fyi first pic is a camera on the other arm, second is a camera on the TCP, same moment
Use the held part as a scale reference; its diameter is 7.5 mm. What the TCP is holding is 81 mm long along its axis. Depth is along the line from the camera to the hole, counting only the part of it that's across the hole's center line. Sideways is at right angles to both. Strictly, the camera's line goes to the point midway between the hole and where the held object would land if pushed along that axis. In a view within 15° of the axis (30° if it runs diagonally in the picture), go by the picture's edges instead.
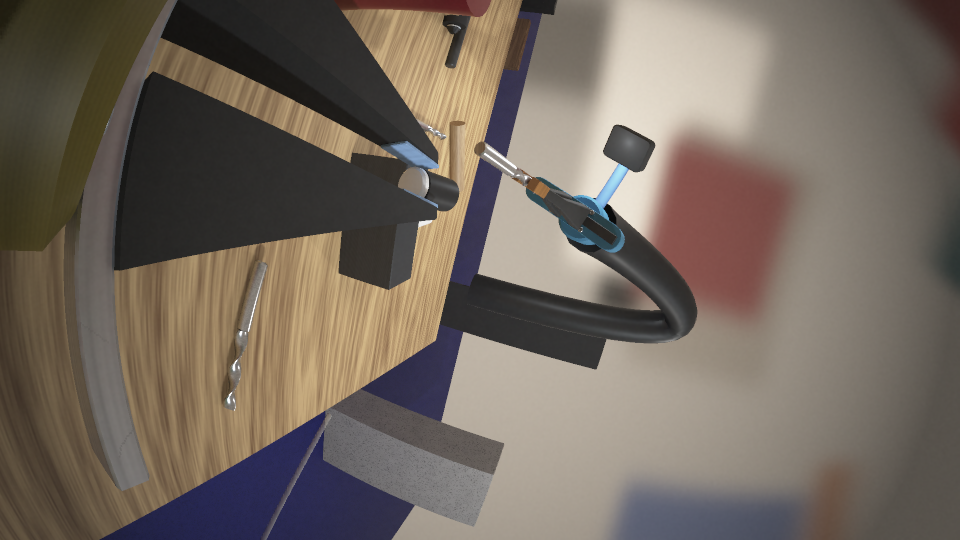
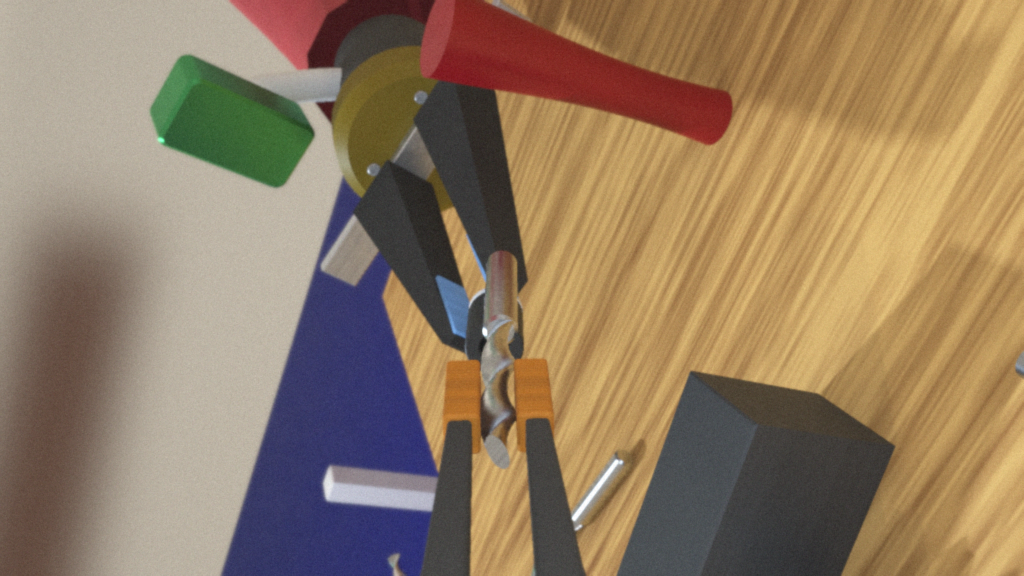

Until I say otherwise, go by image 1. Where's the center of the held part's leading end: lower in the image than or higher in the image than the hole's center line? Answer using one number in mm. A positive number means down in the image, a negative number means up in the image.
-27.1

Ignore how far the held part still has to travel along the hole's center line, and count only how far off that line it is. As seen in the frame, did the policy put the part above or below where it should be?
Above

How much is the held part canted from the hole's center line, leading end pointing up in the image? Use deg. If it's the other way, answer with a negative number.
3.0

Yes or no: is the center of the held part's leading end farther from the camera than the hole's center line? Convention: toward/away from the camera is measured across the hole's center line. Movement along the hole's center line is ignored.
No
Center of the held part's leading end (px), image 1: (480, 147)
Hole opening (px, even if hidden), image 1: (445, 195)
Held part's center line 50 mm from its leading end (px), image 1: (520, 176)
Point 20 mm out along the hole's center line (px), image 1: (468, 202)
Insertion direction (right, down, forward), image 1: [-0.51, 0.00, -0.86]
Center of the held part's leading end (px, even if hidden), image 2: (501, 263)
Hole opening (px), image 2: (494, 348)
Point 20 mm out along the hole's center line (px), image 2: (493, 383)
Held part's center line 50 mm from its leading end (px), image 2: (499, 363)
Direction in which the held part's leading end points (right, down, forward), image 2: [0.00, -0.42, 0.91]
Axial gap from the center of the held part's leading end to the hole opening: 8.2 mm
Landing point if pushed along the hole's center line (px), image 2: (502, 252)
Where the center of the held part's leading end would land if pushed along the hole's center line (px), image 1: (470, 142)

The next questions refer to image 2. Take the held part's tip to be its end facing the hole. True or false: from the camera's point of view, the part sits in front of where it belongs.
True

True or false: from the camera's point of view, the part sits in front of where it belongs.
True
